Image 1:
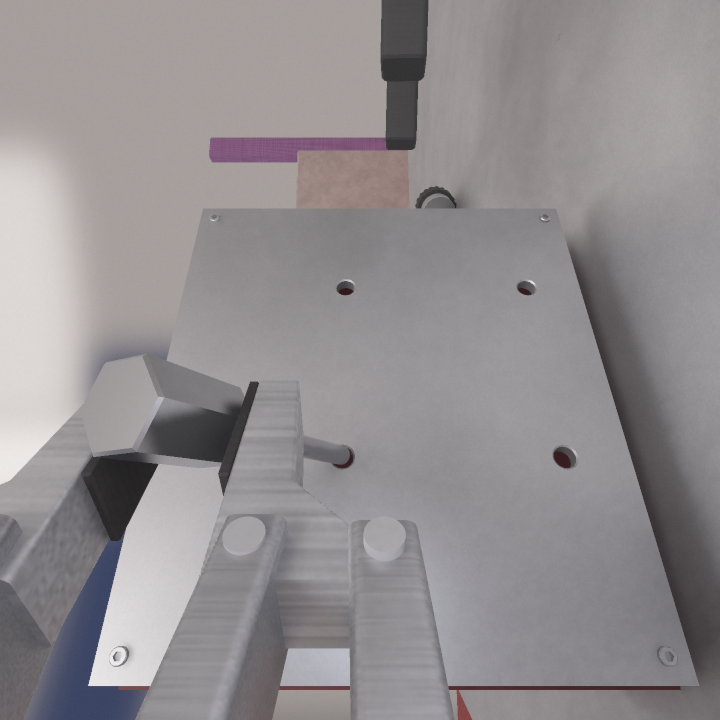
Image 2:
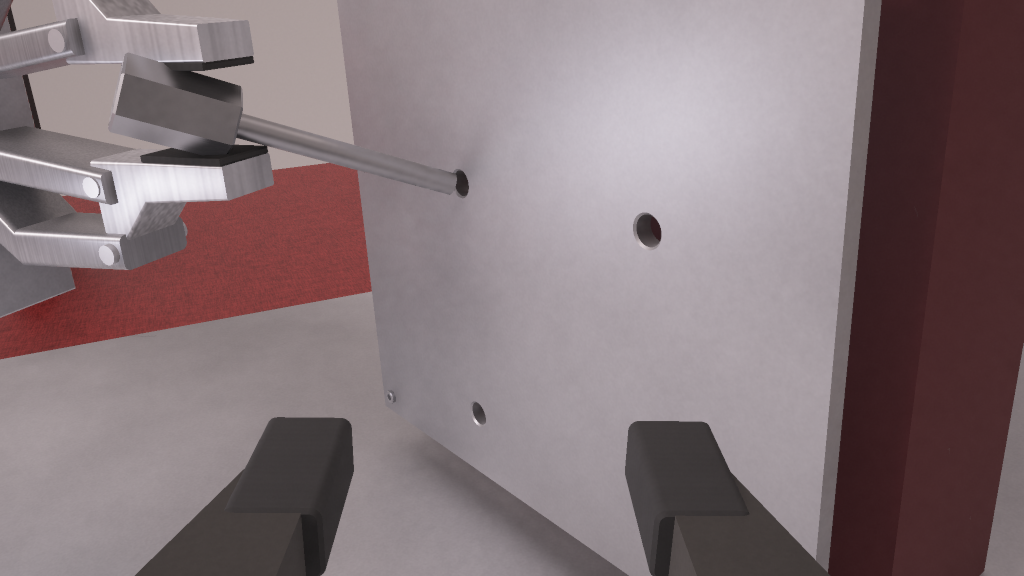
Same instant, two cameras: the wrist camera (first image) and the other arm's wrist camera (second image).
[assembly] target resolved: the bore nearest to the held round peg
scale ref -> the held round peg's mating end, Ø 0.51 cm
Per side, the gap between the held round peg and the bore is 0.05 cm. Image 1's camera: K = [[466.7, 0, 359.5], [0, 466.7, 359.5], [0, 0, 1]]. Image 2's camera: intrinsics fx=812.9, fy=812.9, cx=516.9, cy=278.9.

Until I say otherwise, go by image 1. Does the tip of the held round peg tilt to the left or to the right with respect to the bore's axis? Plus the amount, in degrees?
24° right

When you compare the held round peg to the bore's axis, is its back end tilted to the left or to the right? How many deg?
24° left

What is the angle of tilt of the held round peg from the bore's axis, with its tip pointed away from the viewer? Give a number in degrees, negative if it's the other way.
+10

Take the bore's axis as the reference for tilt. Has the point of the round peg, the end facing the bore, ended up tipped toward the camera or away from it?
Away from it

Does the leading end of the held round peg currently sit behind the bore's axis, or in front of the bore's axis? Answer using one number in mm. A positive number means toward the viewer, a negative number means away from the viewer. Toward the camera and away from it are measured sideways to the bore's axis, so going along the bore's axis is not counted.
+0.2

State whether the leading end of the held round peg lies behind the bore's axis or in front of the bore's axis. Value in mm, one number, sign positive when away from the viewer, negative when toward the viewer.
-0.2
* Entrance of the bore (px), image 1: (342, 456)
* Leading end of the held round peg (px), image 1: (341, 455)
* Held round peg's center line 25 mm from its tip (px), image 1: (293, 444)
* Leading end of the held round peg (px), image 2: (451, 184)
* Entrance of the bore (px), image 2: (460, 183)
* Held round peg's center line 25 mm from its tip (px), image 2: (349, 155)
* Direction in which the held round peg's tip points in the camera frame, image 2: [0.85, 0.19, 0.49]
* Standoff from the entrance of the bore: 2.2 mm
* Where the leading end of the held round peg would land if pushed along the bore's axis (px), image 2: (459, 182)
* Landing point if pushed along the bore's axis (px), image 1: (341, 457)
